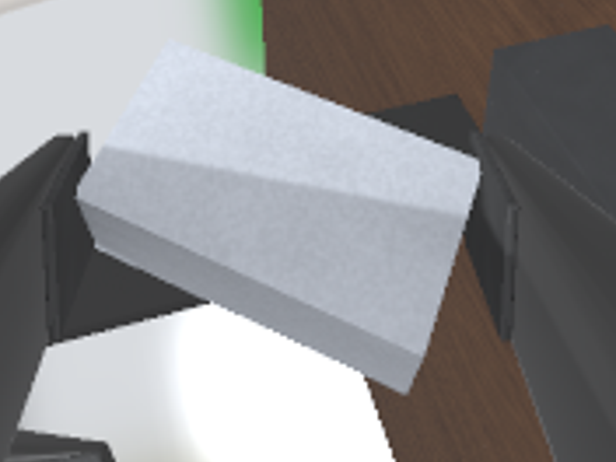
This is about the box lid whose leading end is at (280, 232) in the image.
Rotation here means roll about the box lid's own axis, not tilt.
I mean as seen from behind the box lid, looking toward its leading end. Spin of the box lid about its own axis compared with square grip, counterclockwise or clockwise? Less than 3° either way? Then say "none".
clockwise
